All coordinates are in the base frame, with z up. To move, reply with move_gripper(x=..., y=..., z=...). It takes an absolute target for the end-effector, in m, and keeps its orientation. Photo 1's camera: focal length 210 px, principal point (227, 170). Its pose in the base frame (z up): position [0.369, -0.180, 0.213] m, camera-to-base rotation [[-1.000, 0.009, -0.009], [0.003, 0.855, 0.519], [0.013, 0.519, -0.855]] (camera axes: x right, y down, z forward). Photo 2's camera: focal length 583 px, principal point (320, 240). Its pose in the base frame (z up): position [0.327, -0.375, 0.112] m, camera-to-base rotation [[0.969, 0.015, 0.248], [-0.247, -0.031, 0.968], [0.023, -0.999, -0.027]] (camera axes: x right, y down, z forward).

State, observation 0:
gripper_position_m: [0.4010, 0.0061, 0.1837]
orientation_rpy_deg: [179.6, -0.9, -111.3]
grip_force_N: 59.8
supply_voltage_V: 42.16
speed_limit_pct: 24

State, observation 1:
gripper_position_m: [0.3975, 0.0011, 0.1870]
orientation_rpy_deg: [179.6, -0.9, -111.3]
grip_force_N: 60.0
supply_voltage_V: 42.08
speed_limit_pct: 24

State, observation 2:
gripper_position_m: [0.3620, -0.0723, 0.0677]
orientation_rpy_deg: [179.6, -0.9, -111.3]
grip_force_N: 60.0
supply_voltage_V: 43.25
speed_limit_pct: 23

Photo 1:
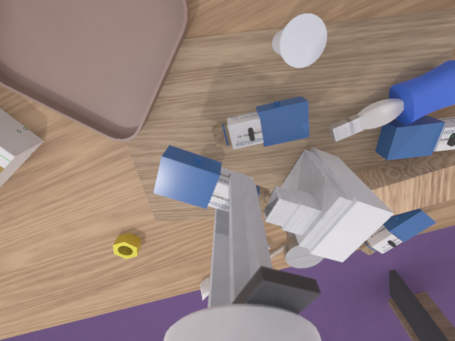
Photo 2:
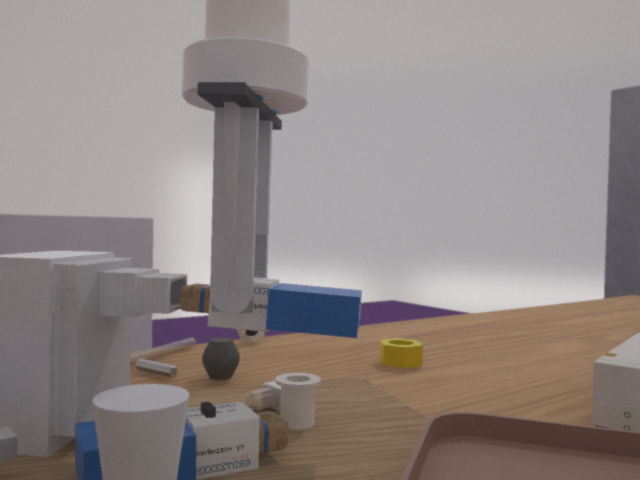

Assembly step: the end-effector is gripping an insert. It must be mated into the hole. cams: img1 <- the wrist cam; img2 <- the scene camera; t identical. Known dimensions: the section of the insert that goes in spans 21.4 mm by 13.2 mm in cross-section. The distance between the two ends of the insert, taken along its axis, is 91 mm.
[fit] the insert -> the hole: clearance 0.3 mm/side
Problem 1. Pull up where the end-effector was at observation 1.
[0.3975, 0.0011, 0.1870]
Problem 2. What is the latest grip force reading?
60.0 N
